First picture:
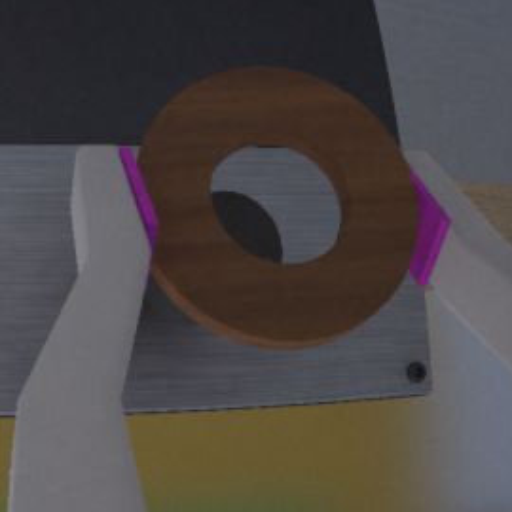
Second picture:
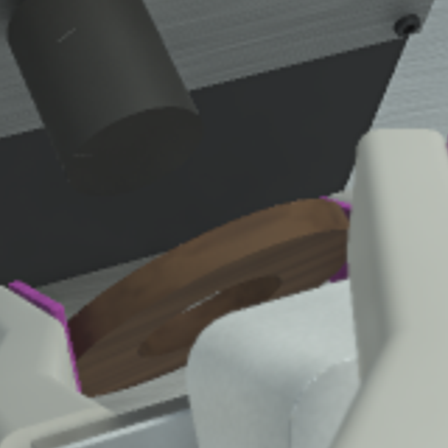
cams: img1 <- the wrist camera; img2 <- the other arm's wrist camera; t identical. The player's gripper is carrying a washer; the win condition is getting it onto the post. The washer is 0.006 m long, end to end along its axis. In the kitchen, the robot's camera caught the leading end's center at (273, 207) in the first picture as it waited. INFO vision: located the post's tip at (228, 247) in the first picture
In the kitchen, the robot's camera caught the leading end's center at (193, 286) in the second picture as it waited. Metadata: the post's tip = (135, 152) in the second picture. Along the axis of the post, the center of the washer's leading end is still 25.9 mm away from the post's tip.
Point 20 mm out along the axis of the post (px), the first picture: (263, 223)
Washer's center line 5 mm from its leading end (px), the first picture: (280, 196)
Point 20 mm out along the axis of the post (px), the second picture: (181, 251)
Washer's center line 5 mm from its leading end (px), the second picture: (207, 313)
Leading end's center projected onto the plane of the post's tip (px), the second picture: (134, 157)
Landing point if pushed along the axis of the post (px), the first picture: (228, 240)

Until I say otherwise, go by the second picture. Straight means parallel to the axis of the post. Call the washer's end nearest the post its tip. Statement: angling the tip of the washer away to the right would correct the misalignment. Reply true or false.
true

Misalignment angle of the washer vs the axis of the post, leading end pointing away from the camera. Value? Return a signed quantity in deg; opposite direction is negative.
-11

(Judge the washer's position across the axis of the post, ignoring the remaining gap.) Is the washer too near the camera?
No

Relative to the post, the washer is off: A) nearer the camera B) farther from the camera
B

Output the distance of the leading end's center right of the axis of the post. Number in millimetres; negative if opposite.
-0.6

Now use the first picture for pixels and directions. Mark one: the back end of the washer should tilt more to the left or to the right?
right

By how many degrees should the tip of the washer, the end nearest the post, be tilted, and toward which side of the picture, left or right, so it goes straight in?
7° to the left
